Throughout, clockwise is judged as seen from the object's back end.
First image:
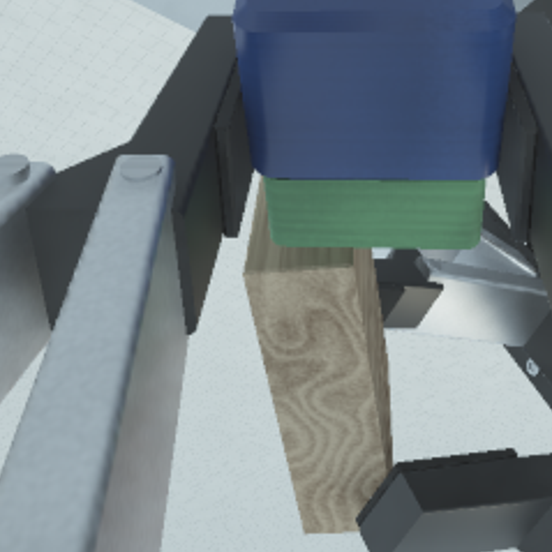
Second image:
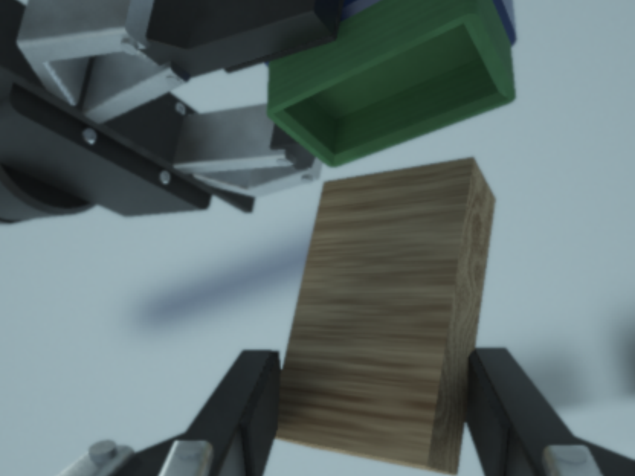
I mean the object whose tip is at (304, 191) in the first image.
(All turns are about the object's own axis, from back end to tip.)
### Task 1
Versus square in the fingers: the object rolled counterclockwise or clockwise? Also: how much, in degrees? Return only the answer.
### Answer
Counterclockwise, 27 deg
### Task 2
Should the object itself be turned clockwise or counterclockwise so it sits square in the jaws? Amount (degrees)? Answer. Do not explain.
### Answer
Clockwise, 27 deg
